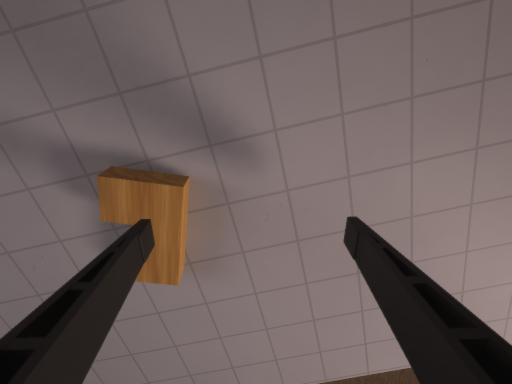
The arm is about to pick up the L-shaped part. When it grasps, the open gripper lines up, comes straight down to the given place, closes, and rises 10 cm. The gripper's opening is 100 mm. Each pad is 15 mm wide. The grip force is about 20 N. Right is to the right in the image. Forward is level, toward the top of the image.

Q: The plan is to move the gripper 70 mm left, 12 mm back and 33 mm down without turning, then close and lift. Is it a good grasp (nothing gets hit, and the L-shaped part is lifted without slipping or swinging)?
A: Yes.
